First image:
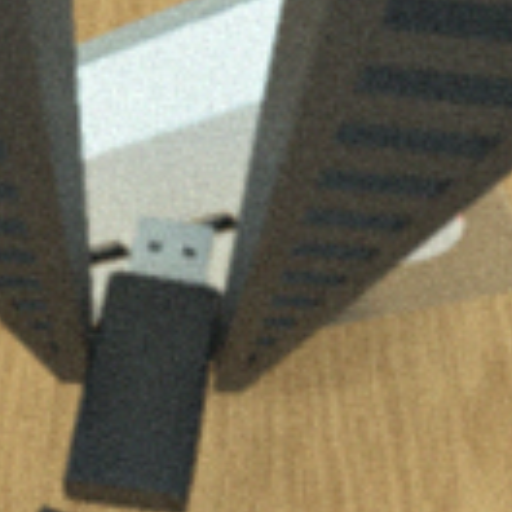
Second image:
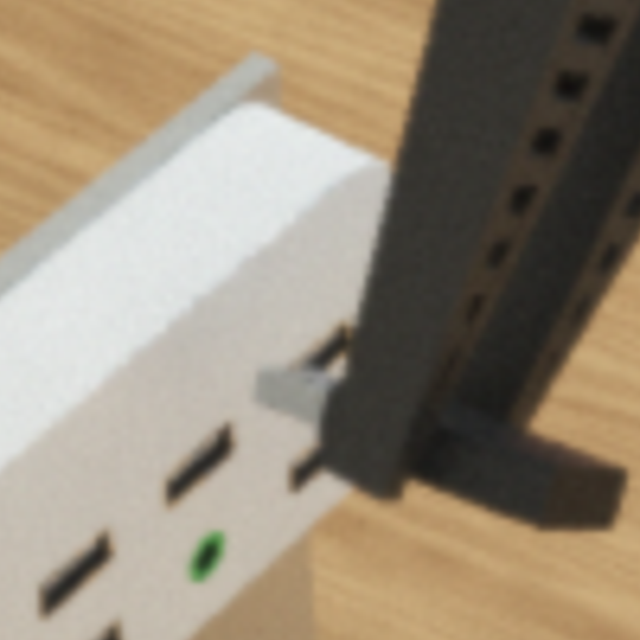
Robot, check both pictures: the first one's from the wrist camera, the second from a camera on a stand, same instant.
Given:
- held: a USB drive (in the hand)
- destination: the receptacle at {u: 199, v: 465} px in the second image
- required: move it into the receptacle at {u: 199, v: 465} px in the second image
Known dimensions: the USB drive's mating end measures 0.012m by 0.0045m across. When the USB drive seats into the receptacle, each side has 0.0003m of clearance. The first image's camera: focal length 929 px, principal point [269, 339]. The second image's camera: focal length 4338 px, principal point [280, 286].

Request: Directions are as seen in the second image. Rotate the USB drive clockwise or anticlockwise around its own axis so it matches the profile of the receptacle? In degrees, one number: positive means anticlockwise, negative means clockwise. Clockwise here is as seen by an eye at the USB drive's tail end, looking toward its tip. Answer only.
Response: 37
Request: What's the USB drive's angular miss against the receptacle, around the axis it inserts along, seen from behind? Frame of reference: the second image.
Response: 37 degrees clockwise
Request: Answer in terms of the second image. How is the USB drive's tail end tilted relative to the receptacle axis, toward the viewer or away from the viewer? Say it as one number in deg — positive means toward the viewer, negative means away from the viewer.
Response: 6
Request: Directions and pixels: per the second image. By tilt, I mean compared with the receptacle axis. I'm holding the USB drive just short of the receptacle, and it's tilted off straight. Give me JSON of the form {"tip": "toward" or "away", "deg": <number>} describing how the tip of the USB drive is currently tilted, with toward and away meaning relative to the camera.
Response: {"tip": "away", "deg": 6}
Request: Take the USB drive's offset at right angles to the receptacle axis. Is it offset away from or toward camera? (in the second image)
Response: Toward
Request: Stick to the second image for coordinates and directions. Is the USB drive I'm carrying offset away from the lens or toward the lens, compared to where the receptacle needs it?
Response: It's offset toward the lens.
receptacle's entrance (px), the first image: [203, 227]
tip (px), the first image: [176, 228]
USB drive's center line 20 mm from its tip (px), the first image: [156, 335]
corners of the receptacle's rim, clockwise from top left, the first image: [165, 228], [226, 212], [241, 226], [182, 241]
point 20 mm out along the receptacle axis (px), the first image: [195, 328]
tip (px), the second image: [283, 384]
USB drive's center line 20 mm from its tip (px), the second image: [411, 433]
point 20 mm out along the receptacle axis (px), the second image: [324, 531]
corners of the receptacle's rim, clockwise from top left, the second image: [165, 478], [230, 421], [232, 451], [168, 508]
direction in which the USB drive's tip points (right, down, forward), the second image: [-0.77, -0.28, 0.57]
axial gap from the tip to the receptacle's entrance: 10 mm
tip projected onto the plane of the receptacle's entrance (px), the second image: [219, 352]
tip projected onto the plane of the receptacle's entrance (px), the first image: [181, 176]
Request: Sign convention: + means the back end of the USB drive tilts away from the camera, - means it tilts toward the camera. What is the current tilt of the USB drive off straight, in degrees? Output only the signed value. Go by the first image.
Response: -6
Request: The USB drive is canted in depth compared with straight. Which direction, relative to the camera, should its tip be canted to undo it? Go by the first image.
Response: Toward the camera
